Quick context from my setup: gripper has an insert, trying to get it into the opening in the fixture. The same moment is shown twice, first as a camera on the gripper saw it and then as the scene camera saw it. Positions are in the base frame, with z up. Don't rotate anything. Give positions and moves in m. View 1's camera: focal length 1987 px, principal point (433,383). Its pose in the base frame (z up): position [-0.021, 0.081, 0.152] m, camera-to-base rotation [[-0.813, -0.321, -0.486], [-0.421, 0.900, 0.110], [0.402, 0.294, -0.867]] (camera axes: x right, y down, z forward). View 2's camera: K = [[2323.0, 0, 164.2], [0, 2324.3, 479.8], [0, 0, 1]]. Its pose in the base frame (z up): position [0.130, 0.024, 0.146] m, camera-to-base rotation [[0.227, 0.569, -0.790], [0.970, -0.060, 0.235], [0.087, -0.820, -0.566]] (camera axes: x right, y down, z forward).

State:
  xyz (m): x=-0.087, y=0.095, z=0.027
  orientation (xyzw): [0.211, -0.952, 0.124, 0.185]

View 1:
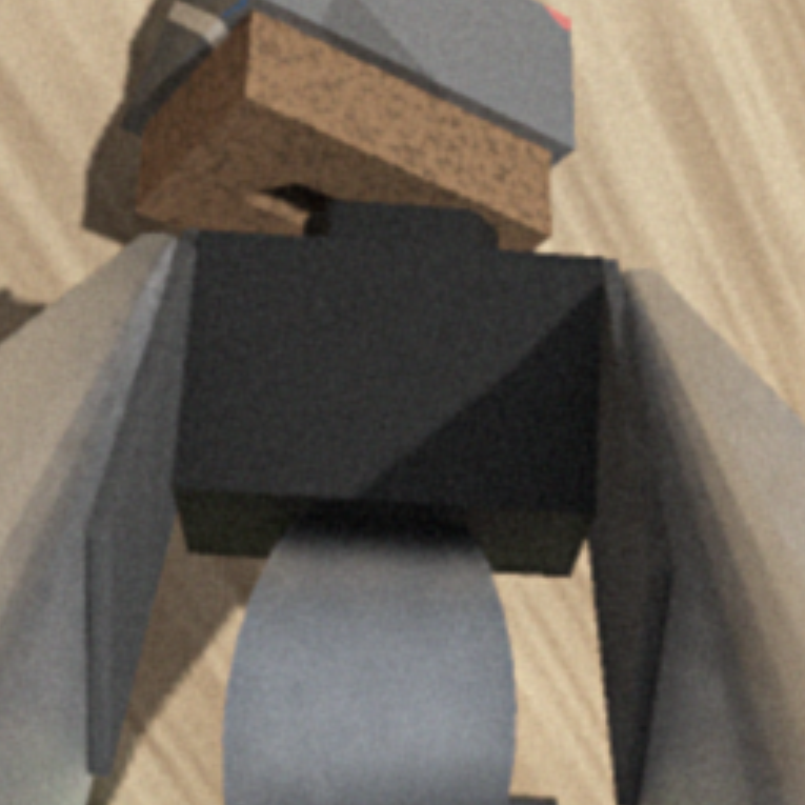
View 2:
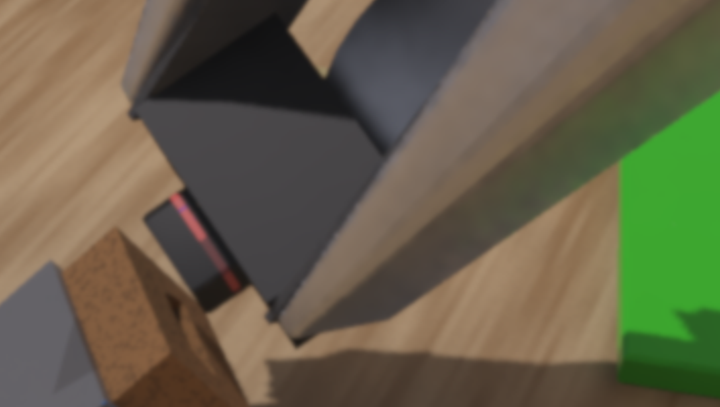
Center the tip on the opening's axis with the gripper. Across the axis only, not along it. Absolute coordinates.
x=-0.087, y=0.101, z=0.021
